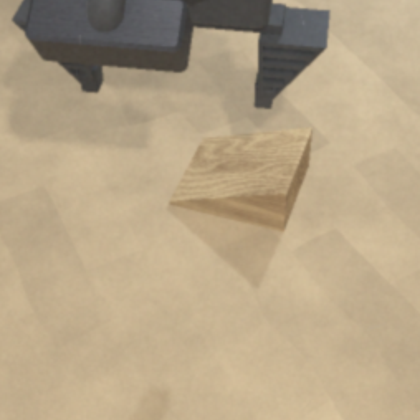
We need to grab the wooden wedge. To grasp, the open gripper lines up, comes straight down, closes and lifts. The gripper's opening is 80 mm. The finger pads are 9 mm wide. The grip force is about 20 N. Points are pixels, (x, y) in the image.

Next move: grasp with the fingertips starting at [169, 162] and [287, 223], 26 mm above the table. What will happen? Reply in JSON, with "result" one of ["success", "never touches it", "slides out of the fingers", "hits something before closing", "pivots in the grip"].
{"result": "never touches it"}
